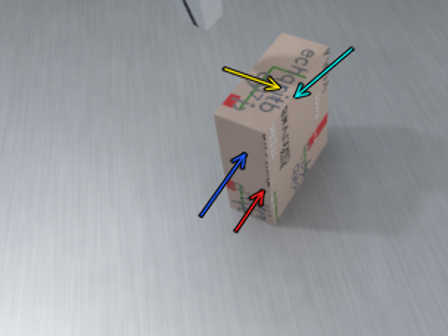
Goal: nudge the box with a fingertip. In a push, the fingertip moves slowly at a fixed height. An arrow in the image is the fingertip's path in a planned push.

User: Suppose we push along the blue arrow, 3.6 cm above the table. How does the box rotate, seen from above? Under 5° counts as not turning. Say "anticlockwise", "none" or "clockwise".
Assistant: clockwise
